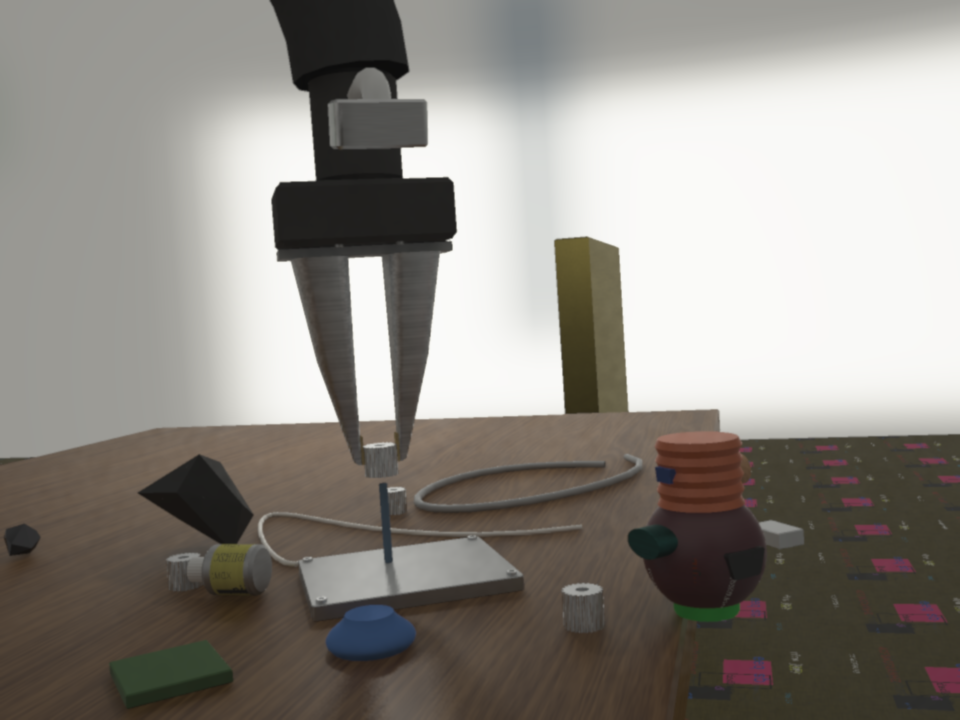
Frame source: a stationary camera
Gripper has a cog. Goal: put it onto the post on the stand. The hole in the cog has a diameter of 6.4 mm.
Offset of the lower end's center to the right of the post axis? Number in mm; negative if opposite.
0
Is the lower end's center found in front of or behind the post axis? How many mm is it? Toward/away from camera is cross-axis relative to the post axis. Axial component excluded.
Unclear from this view: probably between 4 mm in front and 9 mm behind. I'd look again from closer, or from another side.
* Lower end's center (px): (381, 475)
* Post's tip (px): (382, 483)
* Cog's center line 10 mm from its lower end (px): (380, 457)
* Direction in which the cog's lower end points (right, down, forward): [0.07, 1.00, 0.06]
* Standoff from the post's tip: 4 mm
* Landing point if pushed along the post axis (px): (382, 482)
